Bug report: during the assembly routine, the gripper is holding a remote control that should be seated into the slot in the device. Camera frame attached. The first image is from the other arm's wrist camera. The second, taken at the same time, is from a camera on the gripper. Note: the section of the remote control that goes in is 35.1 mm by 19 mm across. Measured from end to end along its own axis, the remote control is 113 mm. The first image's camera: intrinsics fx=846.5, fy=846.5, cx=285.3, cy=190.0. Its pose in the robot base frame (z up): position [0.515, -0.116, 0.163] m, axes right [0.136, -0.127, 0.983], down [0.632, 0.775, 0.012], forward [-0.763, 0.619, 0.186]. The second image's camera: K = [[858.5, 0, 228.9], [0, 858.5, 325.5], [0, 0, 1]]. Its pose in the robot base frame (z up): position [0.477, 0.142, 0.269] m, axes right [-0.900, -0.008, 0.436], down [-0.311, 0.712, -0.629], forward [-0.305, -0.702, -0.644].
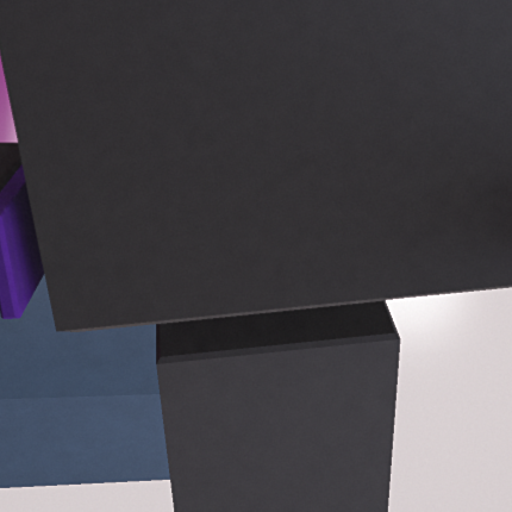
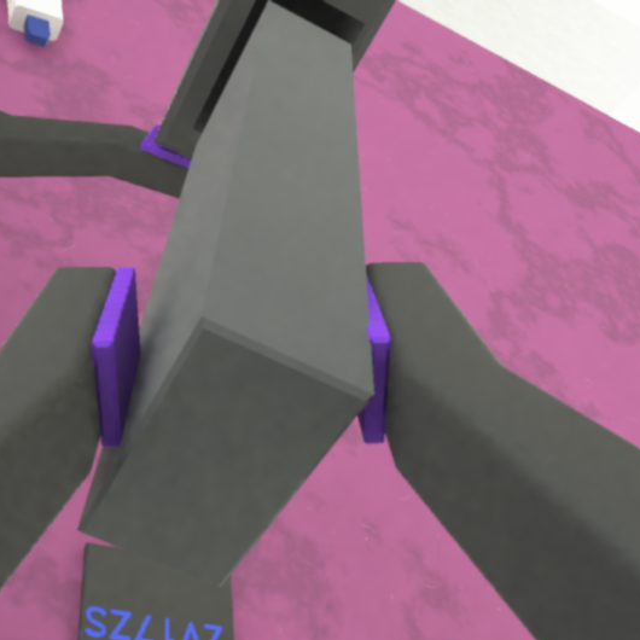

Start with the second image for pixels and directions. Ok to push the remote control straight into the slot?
Yes. It's lined up and straight, so push it straight in.
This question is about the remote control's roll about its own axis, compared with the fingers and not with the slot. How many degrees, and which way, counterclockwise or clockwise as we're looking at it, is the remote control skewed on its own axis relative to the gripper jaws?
27 degrees clockwise
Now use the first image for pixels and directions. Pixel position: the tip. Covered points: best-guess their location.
[272, 306]
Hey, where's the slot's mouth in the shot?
[269, 240]
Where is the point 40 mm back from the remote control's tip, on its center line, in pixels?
[276, 485]
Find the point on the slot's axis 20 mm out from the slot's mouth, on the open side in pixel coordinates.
[273, 346]
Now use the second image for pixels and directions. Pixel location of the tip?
[270, 95]
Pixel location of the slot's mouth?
[275, 78]
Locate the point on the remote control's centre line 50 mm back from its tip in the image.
[253, 203]
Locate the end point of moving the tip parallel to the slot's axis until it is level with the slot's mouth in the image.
[273, 77]
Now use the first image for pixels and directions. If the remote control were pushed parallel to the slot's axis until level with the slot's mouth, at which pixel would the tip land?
[269, 241]
